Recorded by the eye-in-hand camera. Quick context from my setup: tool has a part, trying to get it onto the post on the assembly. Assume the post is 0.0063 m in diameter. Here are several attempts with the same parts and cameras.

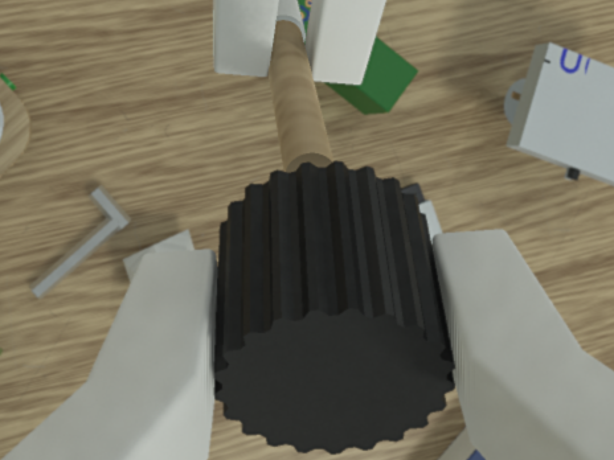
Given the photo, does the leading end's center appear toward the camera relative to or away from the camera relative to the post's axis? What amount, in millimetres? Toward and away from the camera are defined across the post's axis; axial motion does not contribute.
0.0 mm
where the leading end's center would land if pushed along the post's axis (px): [310, 174]

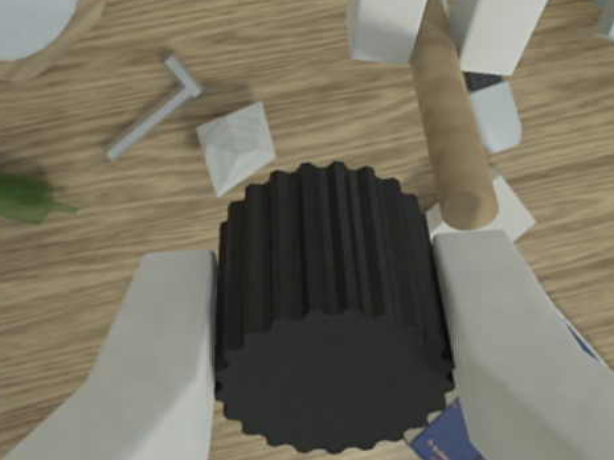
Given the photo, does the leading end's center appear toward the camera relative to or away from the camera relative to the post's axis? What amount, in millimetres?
away, 0.5 mm
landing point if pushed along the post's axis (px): [323, 234]

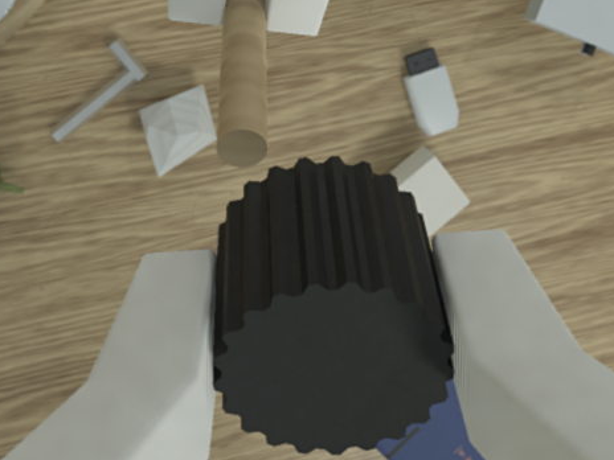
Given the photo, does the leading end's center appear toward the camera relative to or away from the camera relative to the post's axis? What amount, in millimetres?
away, 0.4 mm
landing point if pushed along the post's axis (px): [314, 148]

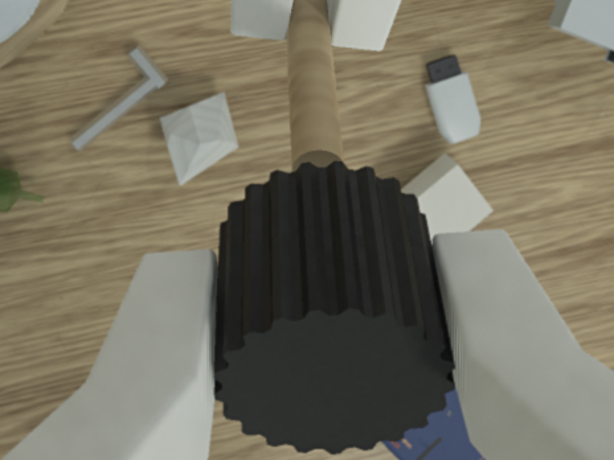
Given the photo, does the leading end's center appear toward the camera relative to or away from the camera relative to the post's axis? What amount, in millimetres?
0.0 mm
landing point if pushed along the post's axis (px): [318, 169]

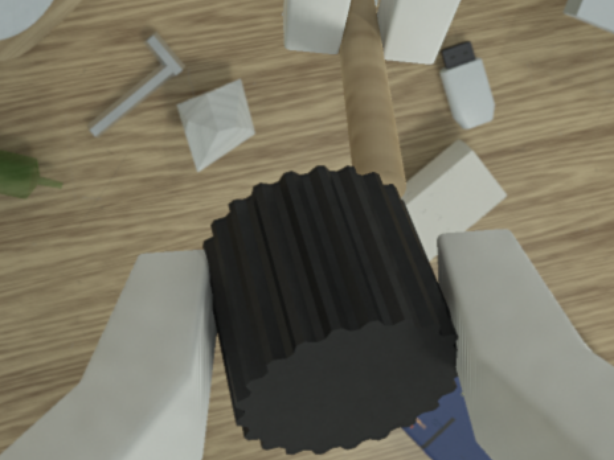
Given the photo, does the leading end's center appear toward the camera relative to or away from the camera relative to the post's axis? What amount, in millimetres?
toward, 5.0 mm
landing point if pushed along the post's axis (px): [301, 166]

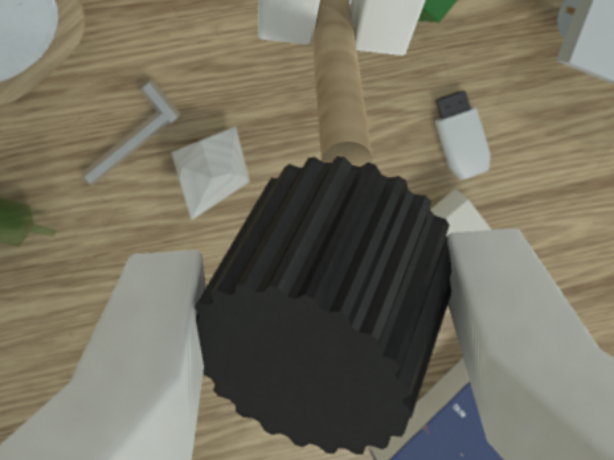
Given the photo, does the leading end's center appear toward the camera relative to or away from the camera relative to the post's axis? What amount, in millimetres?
toward, 1.2 mm
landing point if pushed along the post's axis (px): [346, 154]

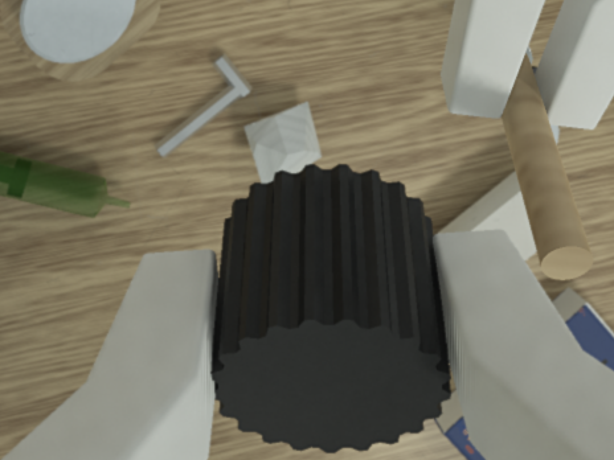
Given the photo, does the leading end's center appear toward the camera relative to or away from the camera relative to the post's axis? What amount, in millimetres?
toward, 17.8 mm
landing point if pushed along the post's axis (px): [325, 196]

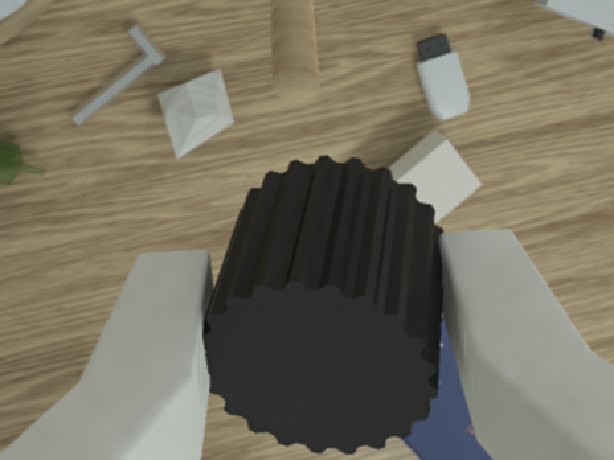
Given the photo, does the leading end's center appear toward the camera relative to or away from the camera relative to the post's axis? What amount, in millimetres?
away, 1.1 mm
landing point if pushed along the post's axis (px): [326, 88]
